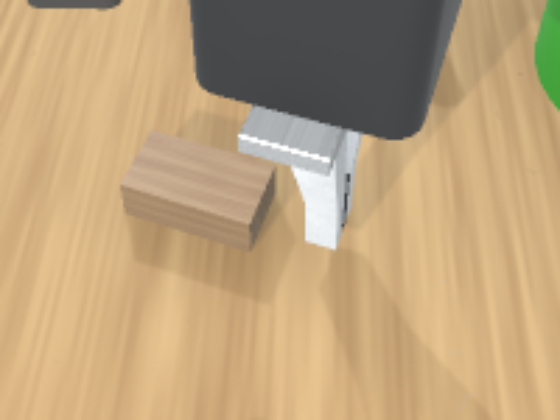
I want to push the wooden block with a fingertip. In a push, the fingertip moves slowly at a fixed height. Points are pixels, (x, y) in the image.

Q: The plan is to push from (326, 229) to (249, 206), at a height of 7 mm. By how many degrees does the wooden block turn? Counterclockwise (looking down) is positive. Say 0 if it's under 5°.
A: 0
